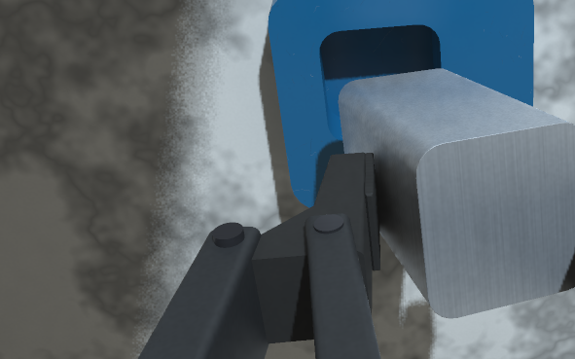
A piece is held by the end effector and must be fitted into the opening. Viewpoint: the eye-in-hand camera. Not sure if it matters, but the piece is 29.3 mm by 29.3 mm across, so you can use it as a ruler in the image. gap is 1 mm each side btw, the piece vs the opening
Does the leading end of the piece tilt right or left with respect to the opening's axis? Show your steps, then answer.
Leading end at [403, 133]
50 mm back along its center line: [479, 196]
If it were straight, that would be at [431, 247]
The difference has a component of 57.7 px right
At about 5.63 px/mm, that's 57.7 / 5.63 = 10.2 mm
Its rear end leans asin(10.2 / 50) = 12° that way, so its leading end points left
Answer: left
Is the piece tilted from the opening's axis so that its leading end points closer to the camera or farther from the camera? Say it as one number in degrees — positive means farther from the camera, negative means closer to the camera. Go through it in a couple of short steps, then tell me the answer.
Leading end at [403, 133]
50 mm back along its center line: [479, 196]
If it were straight, that would be at [431, 247]
The difference has a component of 34.1 px closer to the camera
At about 4.8 px/mm, that's 34.1 / 4.8 = 7.1 mm
Its rear end leans asin(7.1 / 50) = 8° that way, so its leading end points farther from the camera
Answer: +8
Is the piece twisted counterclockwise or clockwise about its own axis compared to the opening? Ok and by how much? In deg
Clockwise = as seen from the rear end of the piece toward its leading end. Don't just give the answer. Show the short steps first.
Across its leading end, its midline runs from [343, 143] to [460, 124]
Matched to the opening, that would run from [343, 143] to [460, 124]
So it's rolled about 0°
Answer: 0°
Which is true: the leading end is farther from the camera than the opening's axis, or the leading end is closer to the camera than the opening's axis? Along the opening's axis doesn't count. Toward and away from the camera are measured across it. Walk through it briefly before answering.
Leading end at [403, 133], opening at [383, 85]
Gap along the axis ≈ 22.0 mm
Pushed straight in, it lands at [394, 100]
Its miss has a component of 17.8 px farther from the camera
Scale that way ≈ 3.5 px/mm
Offset = 17.8 / 3.5 = 5.1 mm
Answer: farther
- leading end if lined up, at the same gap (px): [390, 117]
